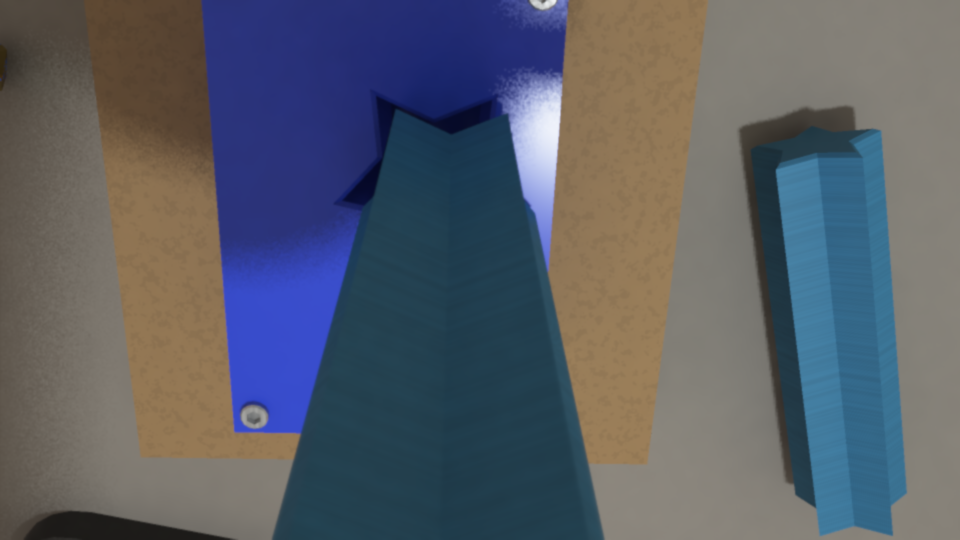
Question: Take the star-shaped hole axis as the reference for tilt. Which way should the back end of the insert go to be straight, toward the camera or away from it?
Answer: Toward the camera, by 3°.

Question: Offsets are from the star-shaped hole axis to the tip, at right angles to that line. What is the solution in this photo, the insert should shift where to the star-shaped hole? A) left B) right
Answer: A

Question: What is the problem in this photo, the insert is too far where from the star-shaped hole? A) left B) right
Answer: B
